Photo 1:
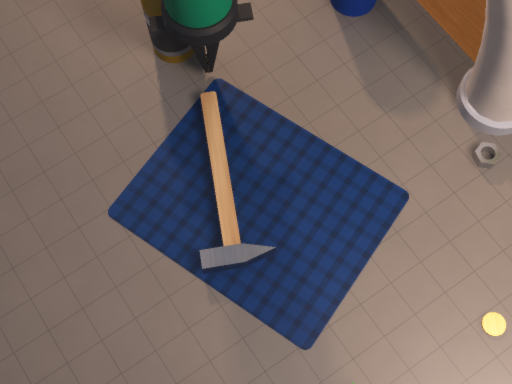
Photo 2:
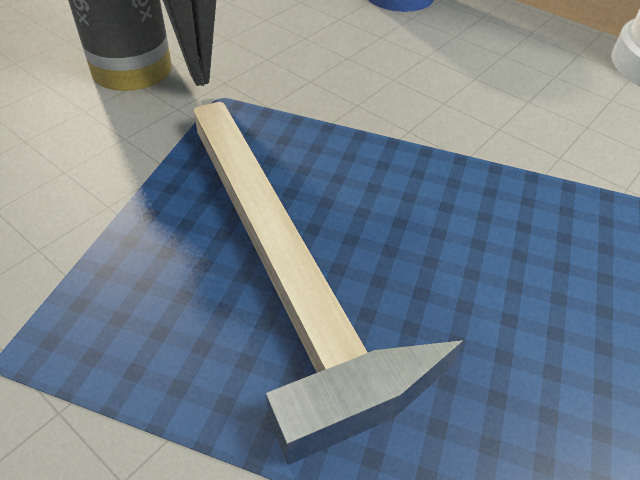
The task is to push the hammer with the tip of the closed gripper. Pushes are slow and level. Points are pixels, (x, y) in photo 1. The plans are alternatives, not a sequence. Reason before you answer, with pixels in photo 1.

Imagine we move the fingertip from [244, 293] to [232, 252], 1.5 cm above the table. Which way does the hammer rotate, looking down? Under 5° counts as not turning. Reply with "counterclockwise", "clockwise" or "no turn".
Center of mass: [229, 244]
The line of the push goes through the center of mass.
That leaves almost no lever to turn it.
Answer: no turn

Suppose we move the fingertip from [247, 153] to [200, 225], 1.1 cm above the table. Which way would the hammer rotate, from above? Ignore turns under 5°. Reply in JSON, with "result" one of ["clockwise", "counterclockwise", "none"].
Center of mass: [229, 244]
Looking along the push, its line passes 4.0 cm right of the center of mass.
Pushing on the right turns it counterclockwise.
Answer: {"result": "counterclockwise"}

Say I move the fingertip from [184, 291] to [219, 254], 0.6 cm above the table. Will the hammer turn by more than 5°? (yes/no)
Center of mass: [229, 244]
Looking along the push, its line passes 0.2 cm left of the center of mass.
That leaves almost no lever to turn it.
Answer: no

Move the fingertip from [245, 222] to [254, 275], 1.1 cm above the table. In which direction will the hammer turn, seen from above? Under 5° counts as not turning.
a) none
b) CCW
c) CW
Center of mass: [229, 244]
Looking along the push, its line passes 2.0 cm left of the center of mass.
Pushing on the left turns it clockwise.
Answer: c

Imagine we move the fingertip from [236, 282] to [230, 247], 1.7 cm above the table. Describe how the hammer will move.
Center of mass: [229, 244]
The line of the push goes through the center of mass.
That leaves almost no lever to turn it.
Answer: It slides along with almost no turn.

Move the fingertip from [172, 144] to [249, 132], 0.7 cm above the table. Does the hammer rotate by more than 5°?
Center of mass: [229, 244]
Looking along the push, its line passes 13.1 cm left of the center of mass.
Pushing on the left turns it clockwise.
Answer: Yes.
